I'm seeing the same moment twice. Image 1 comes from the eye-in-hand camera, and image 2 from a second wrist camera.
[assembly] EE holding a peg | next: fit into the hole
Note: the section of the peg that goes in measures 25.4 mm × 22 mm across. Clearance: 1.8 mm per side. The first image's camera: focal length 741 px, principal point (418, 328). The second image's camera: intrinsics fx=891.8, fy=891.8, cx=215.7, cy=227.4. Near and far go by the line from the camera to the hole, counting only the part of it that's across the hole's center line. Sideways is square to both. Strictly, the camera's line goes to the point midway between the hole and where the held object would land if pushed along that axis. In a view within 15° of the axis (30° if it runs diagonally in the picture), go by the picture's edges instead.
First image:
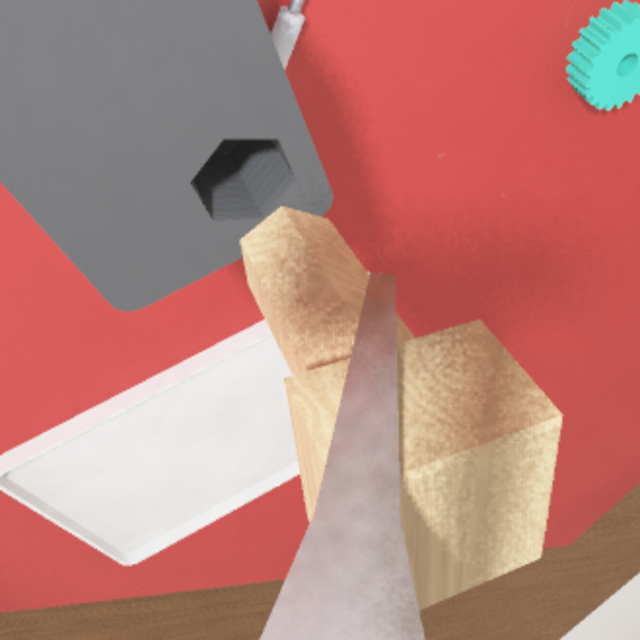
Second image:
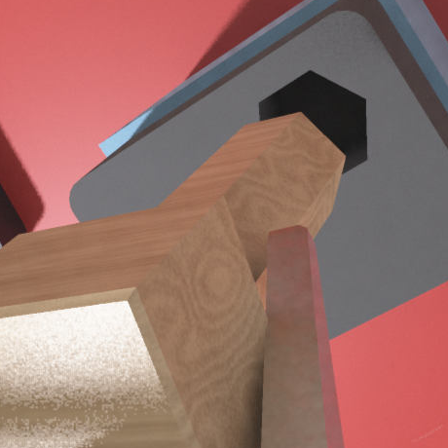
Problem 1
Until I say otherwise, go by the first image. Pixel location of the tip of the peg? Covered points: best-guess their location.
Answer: (287, 250)

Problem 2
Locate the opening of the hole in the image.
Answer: (245, 180)

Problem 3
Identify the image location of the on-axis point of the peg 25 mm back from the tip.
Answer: (320, 306)

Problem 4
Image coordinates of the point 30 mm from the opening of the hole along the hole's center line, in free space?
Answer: (284, 250)

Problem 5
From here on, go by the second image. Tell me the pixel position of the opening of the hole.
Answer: (312, 131)

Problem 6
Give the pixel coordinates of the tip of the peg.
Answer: (289, 167)

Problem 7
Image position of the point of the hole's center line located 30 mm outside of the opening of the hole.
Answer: (295, 165)

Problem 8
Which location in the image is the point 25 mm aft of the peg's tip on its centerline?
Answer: (248, 215)

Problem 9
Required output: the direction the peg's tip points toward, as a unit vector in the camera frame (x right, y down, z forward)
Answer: [0.37, -0.42, 0.83]

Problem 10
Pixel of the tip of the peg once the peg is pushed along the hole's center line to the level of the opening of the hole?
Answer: (308, 130)

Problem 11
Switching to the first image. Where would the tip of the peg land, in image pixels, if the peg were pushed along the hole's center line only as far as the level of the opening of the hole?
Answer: (246, 177)

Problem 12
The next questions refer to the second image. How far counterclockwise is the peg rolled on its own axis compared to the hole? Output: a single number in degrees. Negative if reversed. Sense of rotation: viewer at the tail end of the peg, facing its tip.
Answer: -16

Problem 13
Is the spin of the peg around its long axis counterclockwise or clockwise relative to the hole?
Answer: clockwise

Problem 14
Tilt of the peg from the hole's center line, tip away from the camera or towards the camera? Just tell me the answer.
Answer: towards

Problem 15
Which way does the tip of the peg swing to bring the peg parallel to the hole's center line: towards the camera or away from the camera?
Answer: away
